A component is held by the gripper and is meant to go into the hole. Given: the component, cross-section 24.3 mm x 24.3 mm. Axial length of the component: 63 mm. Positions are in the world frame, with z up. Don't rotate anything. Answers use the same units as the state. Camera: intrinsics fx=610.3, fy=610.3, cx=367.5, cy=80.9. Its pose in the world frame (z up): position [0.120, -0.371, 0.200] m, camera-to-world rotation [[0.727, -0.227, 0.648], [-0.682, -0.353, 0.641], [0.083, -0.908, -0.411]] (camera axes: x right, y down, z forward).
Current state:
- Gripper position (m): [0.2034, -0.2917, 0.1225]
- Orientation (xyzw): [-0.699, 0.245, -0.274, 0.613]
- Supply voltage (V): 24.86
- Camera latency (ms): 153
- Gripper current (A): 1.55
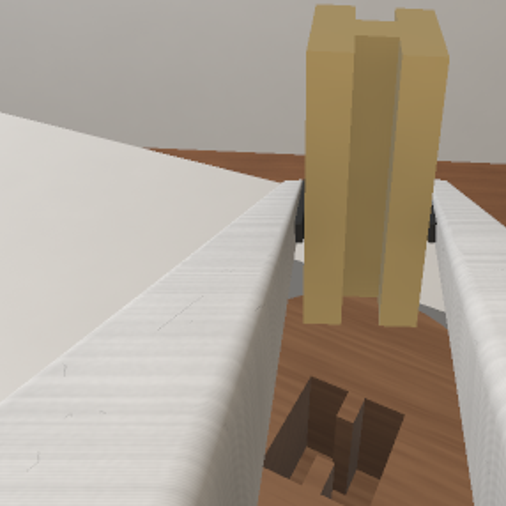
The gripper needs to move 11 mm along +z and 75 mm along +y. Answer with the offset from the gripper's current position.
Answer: [0.0000, 0.0750, 0.0110]
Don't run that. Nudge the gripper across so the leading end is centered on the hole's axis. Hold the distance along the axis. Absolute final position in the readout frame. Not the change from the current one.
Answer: [0.1967, -0.2951, 0.1225]
